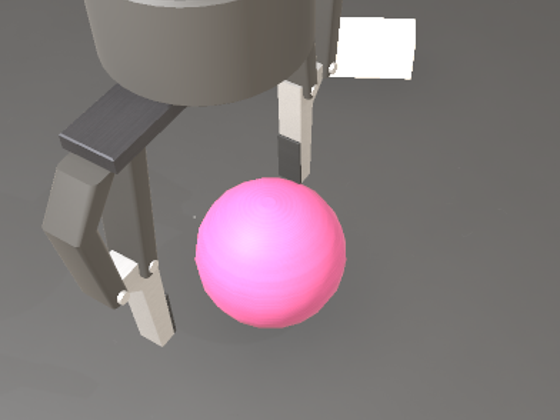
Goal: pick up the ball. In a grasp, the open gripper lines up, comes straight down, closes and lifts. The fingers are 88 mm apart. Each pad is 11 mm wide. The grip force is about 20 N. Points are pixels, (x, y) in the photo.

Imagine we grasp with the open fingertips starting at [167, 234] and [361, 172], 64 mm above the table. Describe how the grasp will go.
It slips out as the fingers close.
